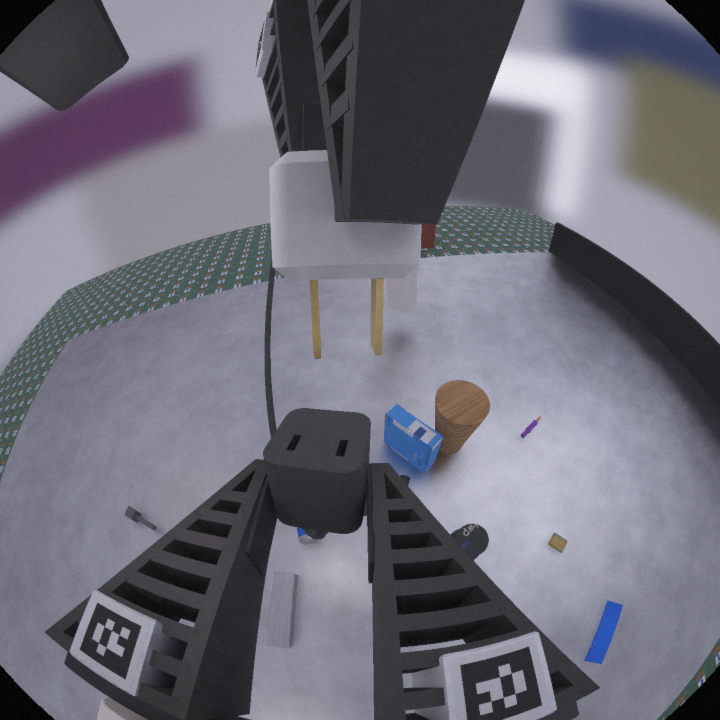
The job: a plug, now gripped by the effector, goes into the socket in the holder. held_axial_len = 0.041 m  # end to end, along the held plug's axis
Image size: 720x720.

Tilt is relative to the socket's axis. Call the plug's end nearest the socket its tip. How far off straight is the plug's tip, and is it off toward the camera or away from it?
4°, away from the camera
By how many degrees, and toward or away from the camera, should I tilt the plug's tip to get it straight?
4 degrees, toward the camera.
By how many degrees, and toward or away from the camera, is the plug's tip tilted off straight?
4 degrees, away from the camera.
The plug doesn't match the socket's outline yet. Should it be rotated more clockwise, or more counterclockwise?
It should be rotated more clockwise.
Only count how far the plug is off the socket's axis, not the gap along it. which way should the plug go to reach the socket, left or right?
left
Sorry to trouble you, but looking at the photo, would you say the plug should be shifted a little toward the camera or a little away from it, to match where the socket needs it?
away
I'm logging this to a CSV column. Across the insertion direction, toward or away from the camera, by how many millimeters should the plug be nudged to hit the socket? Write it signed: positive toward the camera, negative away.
-0.8
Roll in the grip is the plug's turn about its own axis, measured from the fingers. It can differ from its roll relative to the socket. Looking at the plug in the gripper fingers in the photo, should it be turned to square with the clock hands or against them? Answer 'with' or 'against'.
against
